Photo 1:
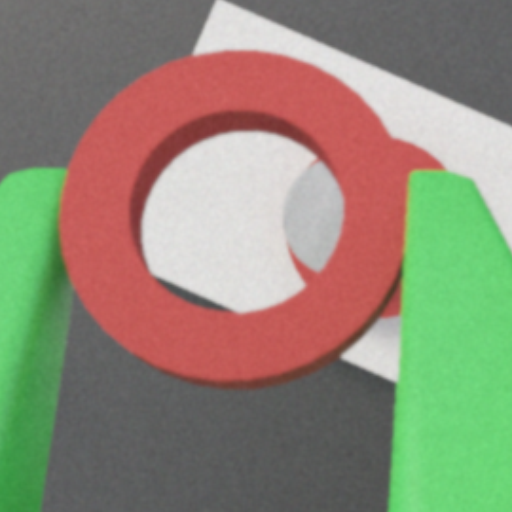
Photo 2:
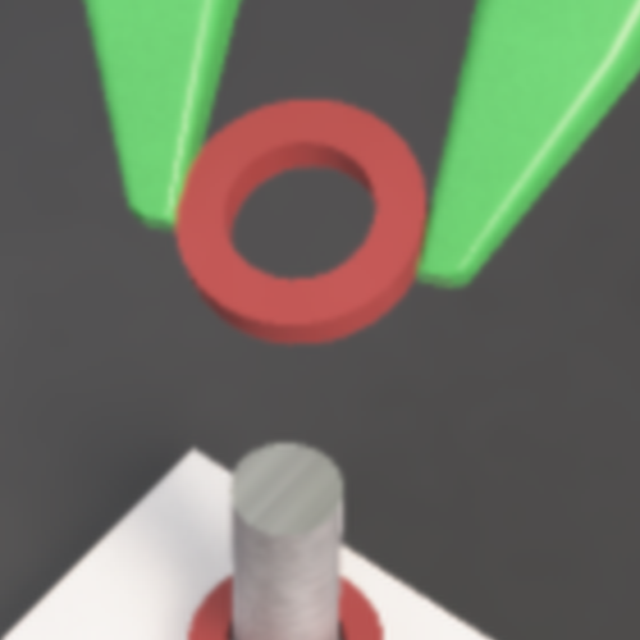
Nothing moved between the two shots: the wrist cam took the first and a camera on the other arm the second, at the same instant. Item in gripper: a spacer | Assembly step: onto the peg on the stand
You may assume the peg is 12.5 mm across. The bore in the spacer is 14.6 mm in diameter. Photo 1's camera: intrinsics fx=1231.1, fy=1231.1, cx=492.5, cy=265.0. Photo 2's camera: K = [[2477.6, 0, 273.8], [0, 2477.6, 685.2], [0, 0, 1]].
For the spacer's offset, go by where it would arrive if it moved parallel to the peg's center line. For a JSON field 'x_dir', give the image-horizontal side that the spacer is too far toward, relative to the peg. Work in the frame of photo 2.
right
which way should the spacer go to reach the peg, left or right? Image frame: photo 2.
left
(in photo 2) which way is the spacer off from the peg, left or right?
right
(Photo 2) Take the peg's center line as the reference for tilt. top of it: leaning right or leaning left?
left
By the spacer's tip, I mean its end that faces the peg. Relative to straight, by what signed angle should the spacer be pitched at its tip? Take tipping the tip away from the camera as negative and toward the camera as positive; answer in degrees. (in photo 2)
+13°
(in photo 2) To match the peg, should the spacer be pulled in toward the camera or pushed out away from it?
Pulled in
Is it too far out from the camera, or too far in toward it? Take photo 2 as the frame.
Too far out from the camera, 2.0 mm.
